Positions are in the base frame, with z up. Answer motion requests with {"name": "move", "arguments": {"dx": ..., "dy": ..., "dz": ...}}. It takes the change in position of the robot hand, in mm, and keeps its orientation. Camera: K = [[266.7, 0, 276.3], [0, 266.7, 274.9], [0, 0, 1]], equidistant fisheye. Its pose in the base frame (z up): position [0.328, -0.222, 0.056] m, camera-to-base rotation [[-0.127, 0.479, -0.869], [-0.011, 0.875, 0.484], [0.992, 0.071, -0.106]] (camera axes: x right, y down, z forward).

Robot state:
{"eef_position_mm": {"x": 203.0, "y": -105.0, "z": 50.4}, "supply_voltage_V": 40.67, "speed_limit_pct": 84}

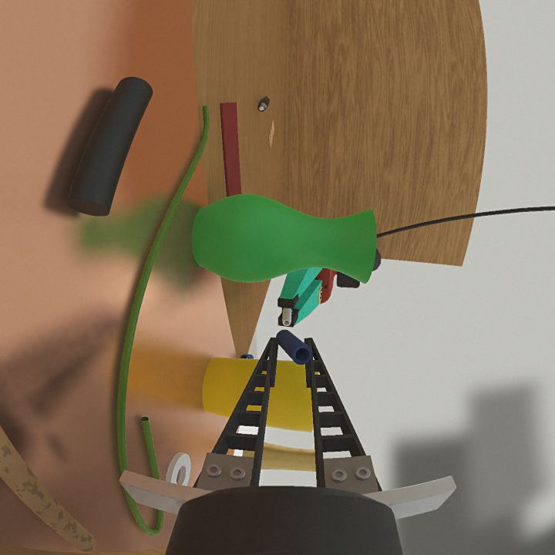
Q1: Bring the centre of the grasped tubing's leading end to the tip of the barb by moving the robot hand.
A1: {"name": "move", "arguments": {"dx": -25.9, "dy": 8.3, "dz": -0.4}}
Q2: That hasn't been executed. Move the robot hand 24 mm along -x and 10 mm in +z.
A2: {"name": "move", "arguments": {"dx": -24.0, "dy": 0.0, "dz": 10.0}}
